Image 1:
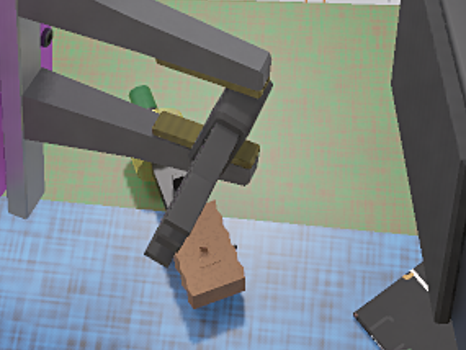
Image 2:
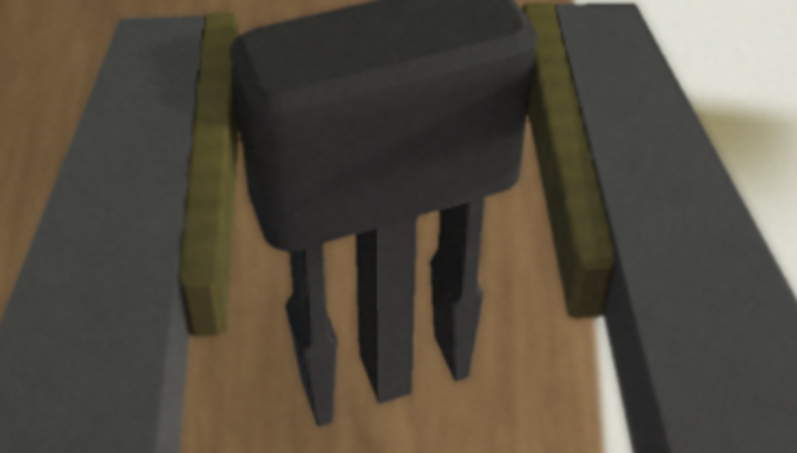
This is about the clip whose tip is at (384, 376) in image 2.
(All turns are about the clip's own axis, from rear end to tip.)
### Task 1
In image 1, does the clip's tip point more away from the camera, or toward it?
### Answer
toward

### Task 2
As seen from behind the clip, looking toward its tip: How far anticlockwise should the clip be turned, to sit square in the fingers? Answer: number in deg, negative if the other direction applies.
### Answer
-17

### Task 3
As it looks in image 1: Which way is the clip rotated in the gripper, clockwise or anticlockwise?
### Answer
clockwise

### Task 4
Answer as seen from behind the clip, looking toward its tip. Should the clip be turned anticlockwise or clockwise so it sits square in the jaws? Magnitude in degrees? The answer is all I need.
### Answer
clockwise, 17 degrees

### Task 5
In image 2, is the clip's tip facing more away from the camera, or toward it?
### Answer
away

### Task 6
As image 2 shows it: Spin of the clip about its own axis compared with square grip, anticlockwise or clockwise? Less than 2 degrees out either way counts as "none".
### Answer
anticlockwise
